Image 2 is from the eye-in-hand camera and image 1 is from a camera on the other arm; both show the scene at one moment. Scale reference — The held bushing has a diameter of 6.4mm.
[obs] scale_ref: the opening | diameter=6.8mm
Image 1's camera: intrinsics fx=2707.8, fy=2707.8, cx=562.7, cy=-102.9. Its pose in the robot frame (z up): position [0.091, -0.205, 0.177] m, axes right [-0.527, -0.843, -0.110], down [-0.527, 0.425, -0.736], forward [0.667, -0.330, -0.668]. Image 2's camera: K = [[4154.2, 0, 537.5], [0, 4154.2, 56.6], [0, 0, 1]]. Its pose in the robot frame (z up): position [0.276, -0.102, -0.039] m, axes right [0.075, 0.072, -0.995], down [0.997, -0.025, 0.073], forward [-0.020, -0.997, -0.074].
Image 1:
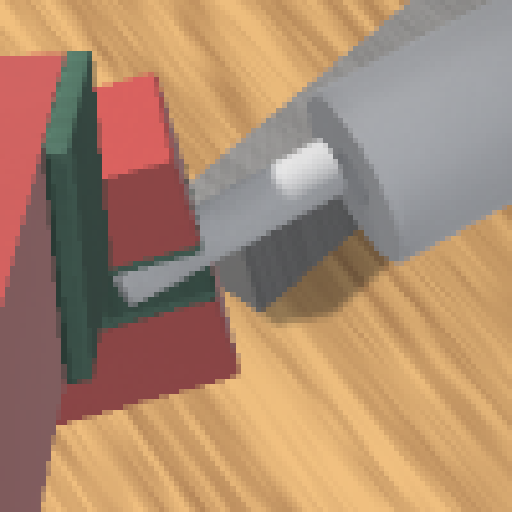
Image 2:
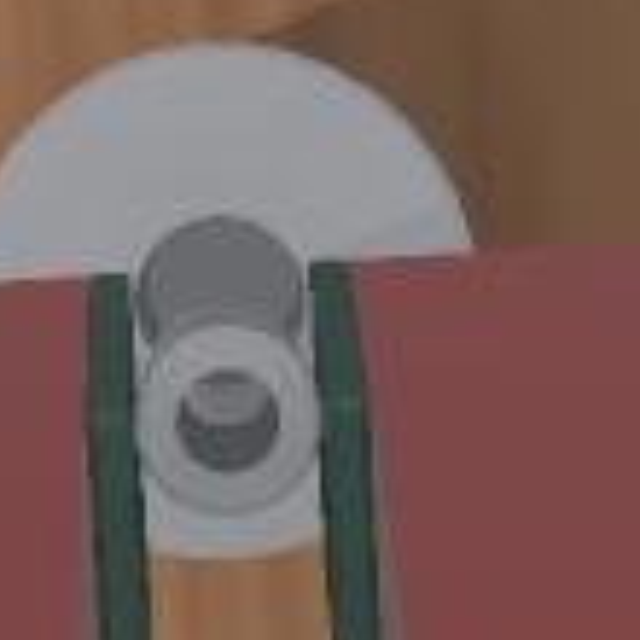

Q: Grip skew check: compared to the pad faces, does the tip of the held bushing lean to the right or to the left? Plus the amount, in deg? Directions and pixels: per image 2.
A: 0°
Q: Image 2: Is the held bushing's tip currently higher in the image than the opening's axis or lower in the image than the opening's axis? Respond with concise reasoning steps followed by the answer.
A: Tip at (225, 382), opening at (220, 300)
Gap along the axis ≈ 1.0 mm
Pushed straight in, it lands at (225, 380)
Its miss has a component of 80.2 px toward the bottom of the picture
Scale that way ≈ 25.01 px/mm
Offset = 80.2 / 25.01 = 3.2 mm
=> Lower
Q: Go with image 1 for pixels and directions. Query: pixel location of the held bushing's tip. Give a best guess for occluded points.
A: (331, 166)
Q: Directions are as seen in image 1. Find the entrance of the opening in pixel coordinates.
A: (353, 179)
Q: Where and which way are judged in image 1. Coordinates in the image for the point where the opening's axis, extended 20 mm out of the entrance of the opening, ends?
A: (189, 266)
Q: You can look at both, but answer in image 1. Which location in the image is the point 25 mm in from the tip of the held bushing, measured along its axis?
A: (125, 275)
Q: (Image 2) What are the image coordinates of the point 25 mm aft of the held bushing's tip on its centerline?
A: (228, 419)
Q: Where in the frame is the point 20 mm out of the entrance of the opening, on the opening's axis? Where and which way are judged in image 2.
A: (218, 319)
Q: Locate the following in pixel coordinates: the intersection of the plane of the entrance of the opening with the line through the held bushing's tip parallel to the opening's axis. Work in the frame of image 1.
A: (339, 161)
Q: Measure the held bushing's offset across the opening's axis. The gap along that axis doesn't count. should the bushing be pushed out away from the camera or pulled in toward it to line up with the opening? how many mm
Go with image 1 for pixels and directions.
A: pulled in toward the camera, 2.1 mm
